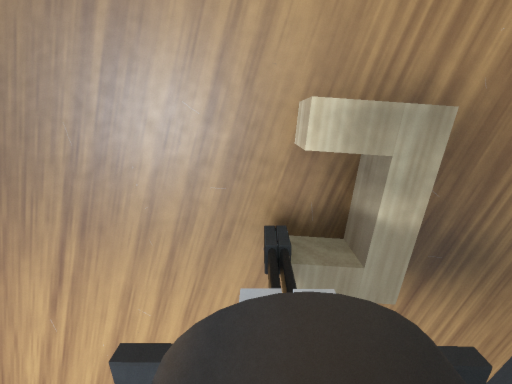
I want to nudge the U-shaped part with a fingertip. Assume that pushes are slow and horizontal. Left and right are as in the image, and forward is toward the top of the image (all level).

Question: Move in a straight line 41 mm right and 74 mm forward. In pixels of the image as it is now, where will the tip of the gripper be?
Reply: (359, 109)

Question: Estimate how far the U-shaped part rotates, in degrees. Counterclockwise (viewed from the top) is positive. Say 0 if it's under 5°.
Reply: -18

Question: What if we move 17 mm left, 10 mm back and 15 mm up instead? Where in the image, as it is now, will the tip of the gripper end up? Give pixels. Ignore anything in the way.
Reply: (244, 268)

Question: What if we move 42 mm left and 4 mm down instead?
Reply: (207, 234)
